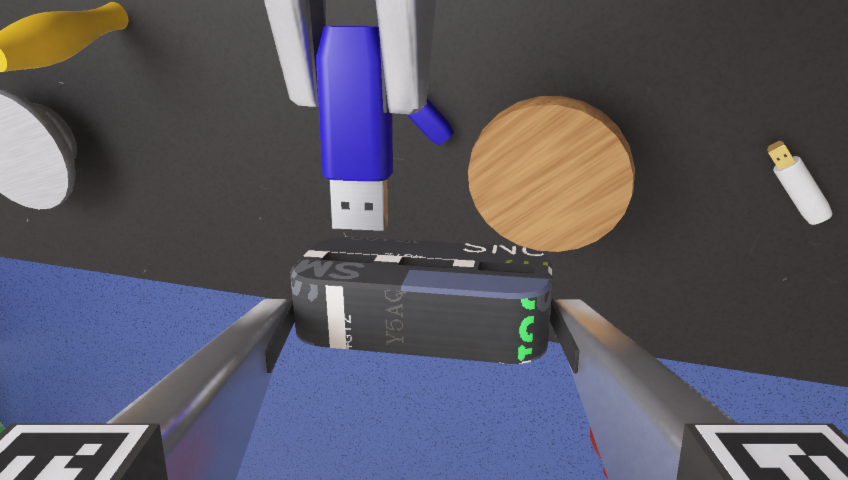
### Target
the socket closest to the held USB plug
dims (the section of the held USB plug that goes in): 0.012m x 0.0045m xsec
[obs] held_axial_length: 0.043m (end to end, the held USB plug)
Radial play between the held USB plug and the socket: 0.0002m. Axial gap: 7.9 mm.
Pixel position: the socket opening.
(349, 257)

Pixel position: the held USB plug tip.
(360, 227)

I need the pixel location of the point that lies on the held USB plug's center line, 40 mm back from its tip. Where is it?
(353, 42)

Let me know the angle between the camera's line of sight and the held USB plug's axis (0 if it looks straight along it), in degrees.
71 degrees

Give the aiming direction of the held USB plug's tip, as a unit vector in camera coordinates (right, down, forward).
[0.00, 0.94, 0.34]

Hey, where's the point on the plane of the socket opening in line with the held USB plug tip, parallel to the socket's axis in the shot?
(361, 259)

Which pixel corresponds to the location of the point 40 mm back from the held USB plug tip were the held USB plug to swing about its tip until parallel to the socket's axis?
(351, 42)

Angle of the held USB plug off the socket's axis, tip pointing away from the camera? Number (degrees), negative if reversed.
0

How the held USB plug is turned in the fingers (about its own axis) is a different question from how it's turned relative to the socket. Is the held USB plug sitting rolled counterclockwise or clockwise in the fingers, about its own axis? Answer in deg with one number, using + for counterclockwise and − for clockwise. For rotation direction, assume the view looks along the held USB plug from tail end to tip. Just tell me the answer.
16

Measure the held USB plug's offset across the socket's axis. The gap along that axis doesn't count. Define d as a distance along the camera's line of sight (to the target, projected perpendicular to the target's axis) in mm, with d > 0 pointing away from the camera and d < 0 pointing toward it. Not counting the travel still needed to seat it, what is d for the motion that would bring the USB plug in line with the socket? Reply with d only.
1.8

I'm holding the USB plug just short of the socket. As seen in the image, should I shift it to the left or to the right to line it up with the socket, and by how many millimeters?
To the left, 2.8 mm

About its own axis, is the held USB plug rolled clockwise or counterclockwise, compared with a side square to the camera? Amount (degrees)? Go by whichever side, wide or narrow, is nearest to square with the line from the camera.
Clockwise, 14 degrees

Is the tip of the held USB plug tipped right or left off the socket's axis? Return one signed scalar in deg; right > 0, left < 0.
-1
